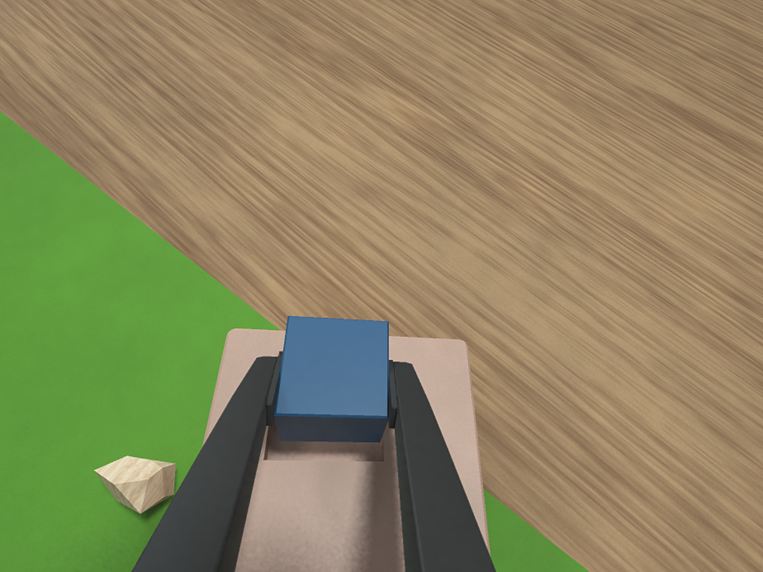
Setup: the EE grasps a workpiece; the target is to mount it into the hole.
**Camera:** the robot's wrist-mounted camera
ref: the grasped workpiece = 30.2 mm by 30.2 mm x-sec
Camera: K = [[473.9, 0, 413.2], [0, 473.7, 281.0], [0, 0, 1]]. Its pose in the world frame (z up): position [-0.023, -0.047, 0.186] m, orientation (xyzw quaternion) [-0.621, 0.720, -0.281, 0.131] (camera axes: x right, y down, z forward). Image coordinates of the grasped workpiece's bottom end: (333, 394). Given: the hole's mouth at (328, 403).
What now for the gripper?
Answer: It's lined up and straight, so slide it straight in.
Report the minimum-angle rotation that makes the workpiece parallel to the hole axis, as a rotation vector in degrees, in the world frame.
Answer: [0, 0, 0]
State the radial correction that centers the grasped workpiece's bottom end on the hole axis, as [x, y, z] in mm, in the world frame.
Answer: [0.3, 1.4, 0.0]
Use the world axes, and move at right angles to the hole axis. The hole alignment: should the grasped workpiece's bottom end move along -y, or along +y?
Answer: +y
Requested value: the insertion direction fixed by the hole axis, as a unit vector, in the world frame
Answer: [0.00, 0.00, -1.00]
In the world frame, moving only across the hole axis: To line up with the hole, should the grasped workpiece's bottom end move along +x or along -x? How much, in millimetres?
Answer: +x, 0.3 mm
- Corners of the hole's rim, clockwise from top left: (279, 351), (384, 355), (383, 461), (263, 460)
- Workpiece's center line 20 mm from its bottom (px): (335, 369)
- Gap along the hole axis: 8.1 mm
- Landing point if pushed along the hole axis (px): (333, 403)
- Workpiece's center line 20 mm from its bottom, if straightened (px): (335, 369)
